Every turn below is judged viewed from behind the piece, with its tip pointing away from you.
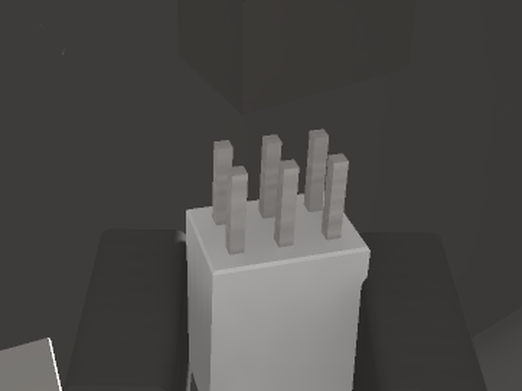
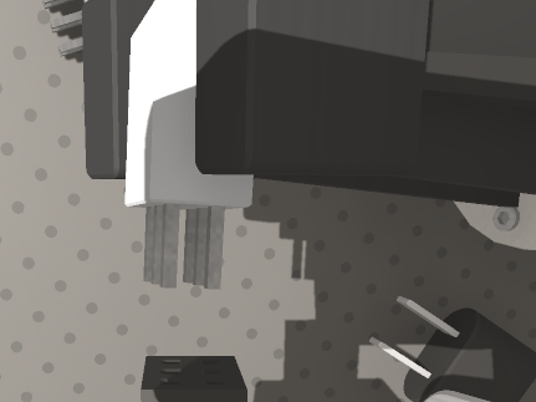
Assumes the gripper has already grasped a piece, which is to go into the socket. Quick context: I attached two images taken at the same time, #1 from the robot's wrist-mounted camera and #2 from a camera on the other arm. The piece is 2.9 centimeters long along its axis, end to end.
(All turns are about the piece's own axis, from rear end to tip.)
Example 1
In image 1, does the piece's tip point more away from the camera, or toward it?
Toward

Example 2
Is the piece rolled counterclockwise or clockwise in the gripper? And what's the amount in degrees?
17° clockwise

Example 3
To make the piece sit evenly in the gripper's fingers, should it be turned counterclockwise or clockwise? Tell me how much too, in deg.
17° counterclockwise
